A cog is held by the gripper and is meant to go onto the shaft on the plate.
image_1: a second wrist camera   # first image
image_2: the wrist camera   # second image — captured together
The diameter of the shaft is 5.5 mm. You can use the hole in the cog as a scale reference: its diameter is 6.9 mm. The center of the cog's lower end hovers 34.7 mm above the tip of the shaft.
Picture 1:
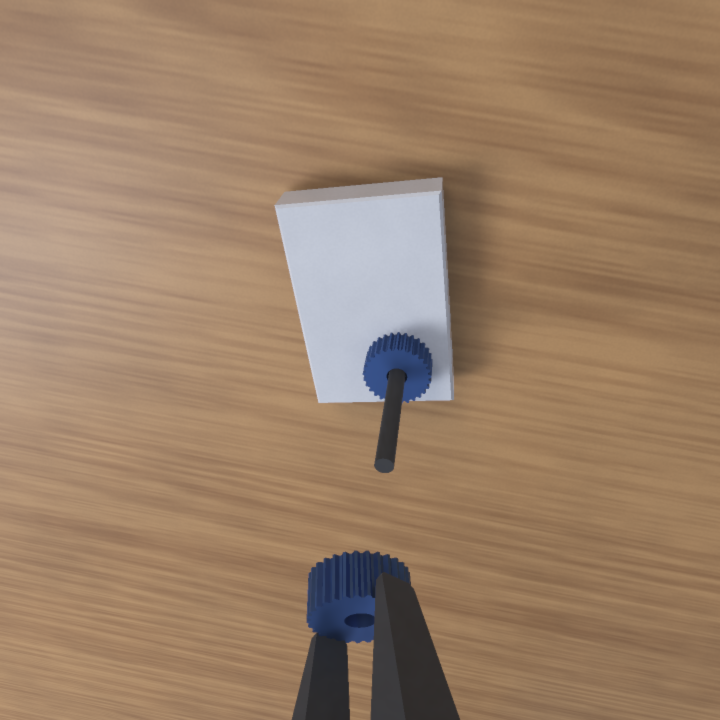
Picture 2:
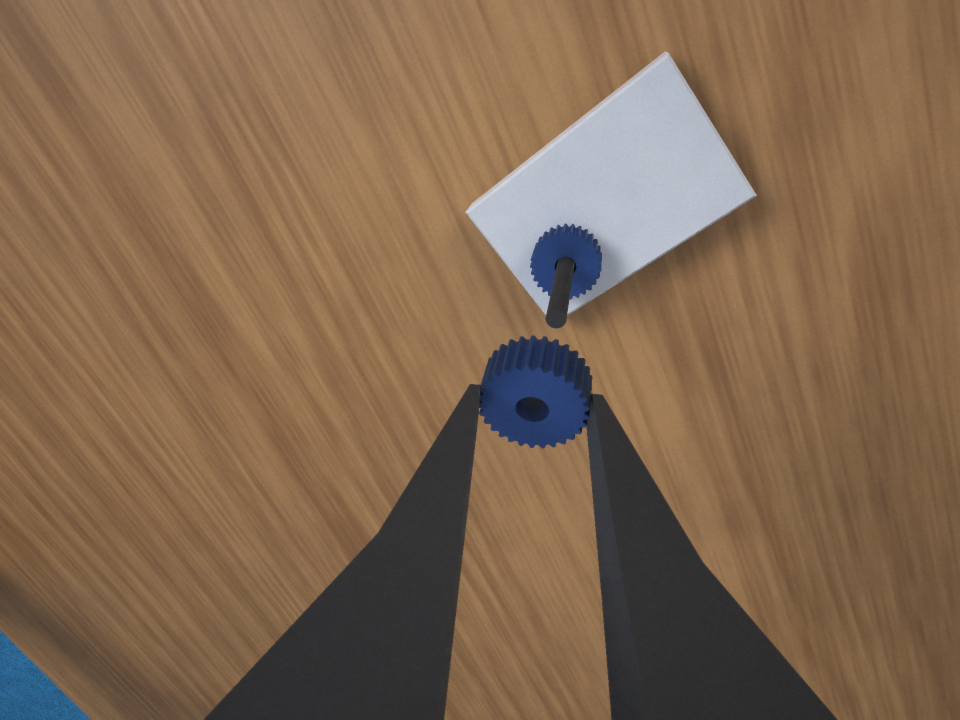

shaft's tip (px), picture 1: (384, 466)
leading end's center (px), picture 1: (359, 577)
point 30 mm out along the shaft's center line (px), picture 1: (370, 559)
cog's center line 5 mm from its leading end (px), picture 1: (359, 598)
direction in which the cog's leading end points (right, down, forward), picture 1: [-0.03, -0.66, 0.75]
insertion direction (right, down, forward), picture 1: [0.14, -0.56, 0.82]
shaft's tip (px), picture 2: (556, 318)
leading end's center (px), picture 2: (538, 378)
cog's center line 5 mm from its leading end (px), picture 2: (535, 393)
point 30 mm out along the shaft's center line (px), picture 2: (546, 374)
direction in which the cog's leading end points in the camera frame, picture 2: [0.20, -0.63, 0.75]
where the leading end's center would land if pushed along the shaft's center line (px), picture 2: (551, 313)
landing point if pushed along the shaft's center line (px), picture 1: (376, 466)
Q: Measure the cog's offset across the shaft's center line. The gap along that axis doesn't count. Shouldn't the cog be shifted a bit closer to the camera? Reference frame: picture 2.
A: No
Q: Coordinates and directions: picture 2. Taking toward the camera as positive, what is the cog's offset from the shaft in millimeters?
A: 1 mm
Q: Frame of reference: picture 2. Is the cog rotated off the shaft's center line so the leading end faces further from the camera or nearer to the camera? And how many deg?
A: 11.8° nearer
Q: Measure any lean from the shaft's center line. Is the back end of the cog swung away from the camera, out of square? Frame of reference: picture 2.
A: Yes
